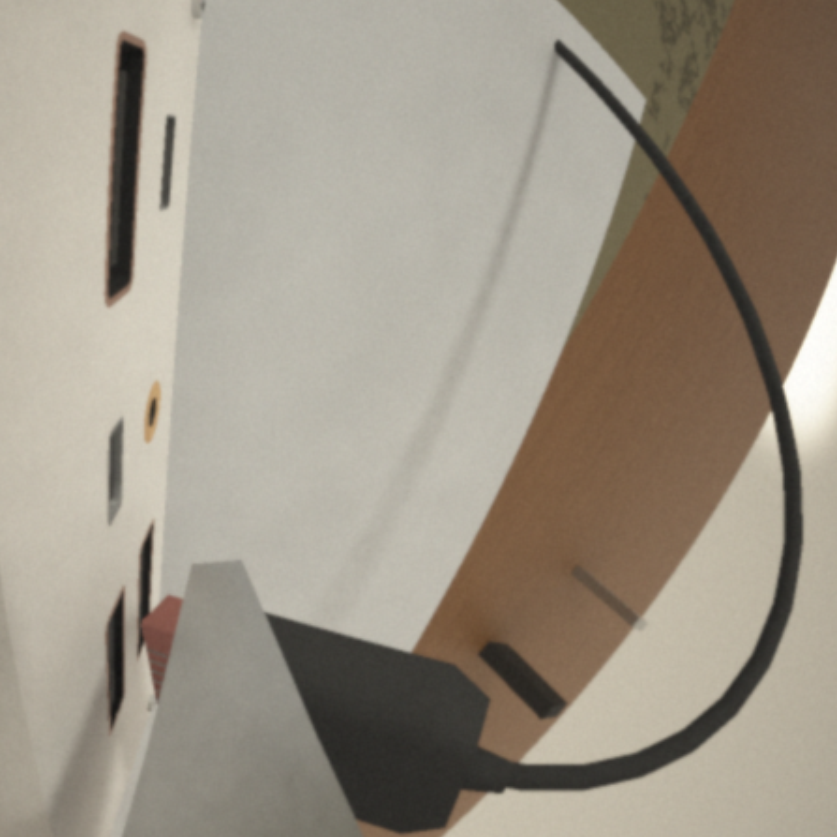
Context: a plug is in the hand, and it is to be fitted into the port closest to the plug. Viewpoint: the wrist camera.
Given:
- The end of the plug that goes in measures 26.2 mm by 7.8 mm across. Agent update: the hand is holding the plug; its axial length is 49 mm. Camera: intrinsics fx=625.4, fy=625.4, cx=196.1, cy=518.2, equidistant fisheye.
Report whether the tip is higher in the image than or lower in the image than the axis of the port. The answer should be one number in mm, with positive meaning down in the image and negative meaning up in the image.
-1.3
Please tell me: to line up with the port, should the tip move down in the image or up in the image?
Down
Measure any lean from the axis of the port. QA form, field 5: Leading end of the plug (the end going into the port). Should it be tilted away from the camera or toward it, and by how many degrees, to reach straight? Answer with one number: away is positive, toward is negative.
-20°
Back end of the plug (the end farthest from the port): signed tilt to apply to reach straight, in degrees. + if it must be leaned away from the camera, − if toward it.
20°
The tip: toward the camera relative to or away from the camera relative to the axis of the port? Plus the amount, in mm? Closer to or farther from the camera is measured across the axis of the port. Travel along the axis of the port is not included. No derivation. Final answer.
Away, 1.1 mm
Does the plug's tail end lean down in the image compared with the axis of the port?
Yes
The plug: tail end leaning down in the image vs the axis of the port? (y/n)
Yes
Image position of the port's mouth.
(116, 665)
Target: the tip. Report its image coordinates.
(164, 668)
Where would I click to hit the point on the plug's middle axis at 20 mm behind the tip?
(277, 708)
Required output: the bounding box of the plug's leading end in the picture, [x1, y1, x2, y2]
[139, 591, 185, 734]
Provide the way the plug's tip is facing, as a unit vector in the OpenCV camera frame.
[-0.86, -0.20, 0.47]
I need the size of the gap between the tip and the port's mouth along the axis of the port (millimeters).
7.7 mm
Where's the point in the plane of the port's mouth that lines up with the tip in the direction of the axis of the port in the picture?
(119, 658)
